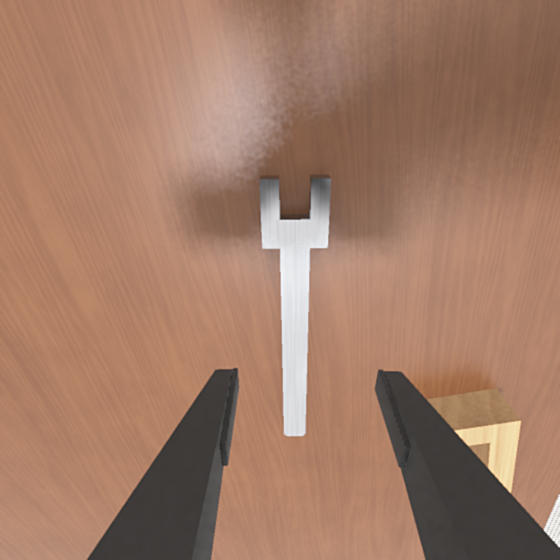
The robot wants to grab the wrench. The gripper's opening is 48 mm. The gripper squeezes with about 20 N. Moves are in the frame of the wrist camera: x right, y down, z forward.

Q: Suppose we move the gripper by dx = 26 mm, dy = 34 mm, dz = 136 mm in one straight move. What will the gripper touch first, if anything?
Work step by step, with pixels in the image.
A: Path of the gripper's tip: (307, 378) to (327, 370)
Height above the table: 105 mm to 2 mm
After 132 mm, a finger hits the wrench at (292, 375).
Answer: The wrench

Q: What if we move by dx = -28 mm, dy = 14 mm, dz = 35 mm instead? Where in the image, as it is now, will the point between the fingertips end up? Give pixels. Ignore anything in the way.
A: (238, 387)

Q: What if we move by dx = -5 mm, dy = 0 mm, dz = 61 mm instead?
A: (289, 344)
